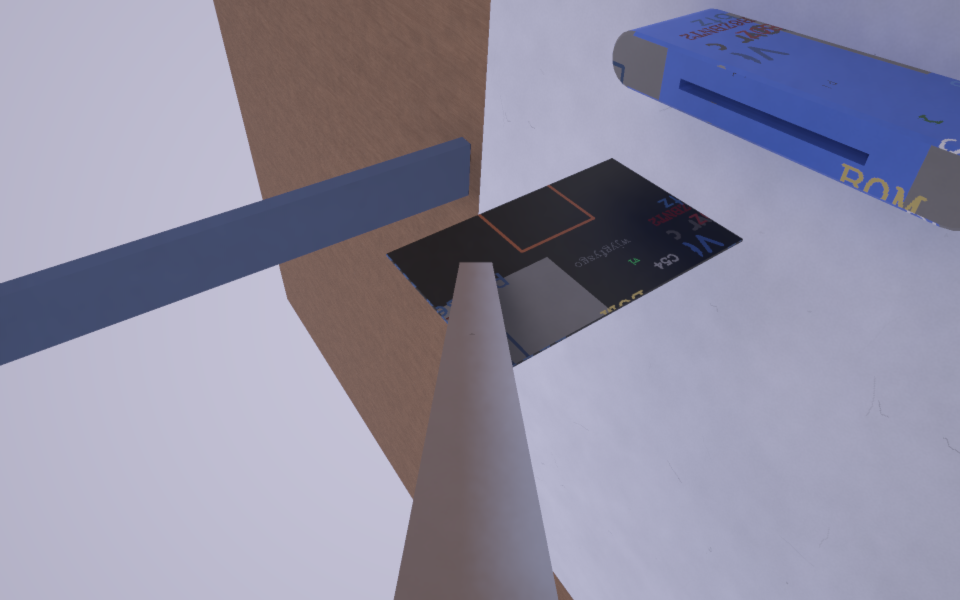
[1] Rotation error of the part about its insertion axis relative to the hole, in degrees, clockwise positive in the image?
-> +2
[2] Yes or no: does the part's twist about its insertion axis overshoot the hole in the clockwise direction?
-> Yes
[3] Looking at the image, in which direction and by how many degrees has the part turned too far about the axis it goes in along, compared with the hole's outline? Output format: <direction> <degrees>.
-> clockwise 2
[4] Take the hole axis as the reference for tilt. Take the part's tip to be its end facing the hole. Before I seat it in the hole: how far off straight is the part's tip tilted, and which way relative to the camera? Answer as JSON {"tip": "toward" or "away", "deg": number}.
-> {"tip": "toward", "deg": 2}
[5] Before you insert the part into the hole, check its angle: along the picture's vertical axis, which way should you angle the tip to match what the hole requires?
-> Down
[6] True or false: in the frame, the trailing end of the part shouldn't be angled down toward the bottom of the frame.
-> True
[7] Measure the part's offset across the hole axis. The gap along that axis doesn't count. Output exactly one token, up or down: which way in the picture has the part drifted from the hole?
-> down
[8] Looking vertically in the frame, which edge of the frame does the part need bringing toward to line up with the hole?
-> The top edge
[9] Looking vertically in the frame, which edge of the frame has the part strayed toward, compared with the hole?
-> The bottom edge
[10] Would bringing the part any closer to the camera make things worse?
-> No
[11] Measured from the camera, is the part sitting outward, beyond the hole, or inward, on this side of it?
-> Outward
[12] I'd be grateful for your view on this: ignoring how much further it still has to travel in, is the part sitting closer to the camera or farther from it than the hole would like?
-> farther
